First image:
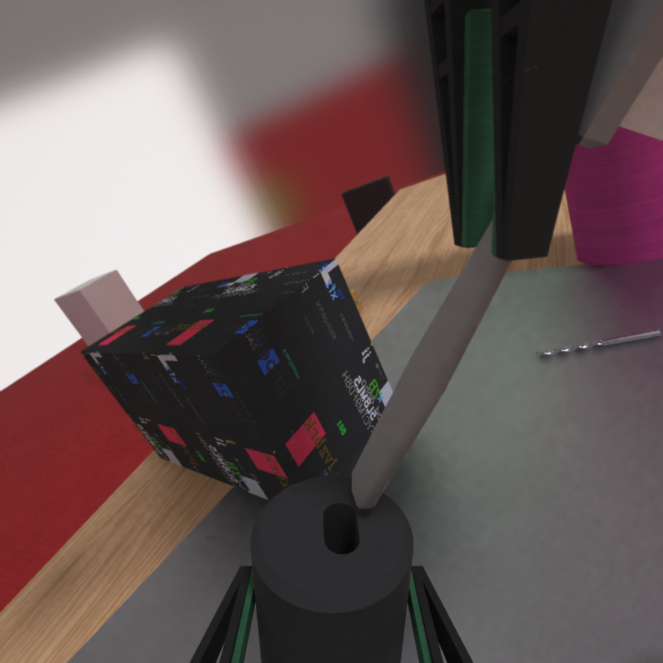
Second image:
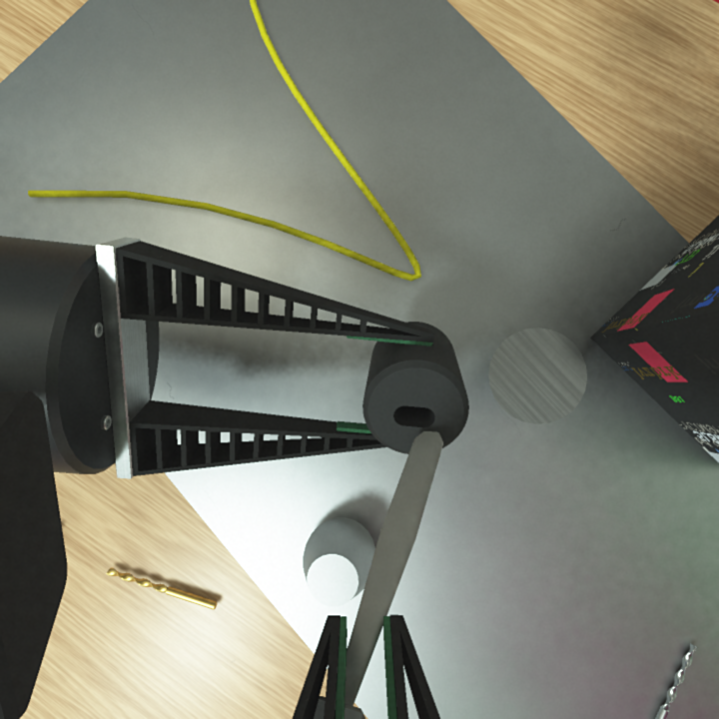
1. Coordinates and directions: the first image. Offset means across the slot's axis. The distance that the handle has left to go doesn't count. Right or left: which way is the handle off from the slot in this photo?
It's off to the right.

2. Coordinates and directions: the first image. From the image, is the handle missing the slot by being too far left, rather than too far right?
No

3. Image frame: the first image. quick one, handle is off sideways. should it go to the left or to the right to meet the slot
to the left

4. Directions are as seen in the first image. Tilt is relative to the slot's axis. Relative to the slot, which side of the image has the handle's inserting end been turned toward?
Left

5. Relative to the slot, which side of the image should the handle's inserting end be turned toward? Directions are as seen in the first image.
Right

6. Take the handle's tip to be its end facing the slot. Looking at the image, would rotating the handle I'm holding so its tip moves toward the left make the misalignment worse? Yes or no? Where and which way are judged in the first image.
Yes

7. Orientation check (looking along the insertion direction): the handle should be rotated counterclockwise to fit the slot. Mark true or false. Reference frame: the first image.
False

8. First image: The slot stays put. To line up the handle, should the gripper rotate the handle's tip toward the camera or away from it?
Rotate the tip 13° toward the camera.

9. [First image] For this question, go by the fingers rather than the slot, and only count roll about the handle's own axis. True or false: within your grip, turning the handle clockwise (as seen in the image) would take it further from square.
False

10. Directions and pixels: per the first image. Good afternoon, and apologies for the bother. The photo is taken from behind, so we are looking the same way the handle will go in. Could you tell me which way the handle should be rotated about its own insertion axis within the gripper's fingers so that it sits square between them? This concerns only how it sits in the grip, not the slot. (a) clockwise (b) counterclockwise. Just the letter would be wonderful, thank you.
a

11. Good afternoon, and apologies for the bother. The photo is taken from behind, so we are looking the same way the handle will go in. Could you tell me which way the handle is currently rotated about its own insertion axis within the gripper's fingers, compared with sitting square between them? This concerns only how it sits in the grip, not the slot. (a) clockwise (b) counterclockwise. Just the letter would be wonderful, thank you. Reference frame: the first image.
b

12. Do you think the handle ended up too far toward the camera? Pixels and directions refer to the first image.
No
